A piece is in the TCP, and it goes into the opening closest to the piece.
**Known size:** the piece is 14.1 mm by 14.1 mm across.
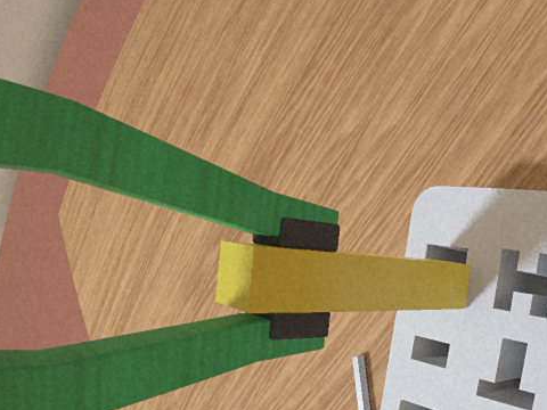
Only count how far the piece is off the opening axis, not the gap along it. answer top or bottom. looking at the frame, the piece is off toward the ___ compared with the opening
bottom

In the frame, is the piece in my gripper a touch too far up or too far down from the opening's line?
down

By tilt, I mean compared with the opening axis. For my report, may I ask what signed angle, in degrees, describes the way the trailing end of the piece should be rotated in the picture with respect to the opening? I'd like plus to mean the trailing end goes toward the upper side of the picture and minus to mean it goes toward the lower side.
+3°

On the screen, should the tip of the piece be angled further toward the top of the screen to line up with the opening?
No

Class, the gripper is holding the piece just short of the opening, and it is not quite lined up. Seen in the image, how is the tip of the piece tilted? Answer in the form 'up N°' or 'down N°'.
up 3°

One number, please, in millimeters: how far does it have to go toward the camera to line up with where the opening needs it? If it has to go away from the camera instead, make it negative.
-4 mm

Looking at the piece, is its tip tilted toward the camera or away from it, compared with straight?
toward

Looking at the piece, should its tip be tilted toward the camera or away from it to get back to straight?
away

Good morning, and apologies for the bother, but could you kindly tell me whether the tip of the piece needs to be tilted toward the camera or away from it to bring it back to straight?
Away
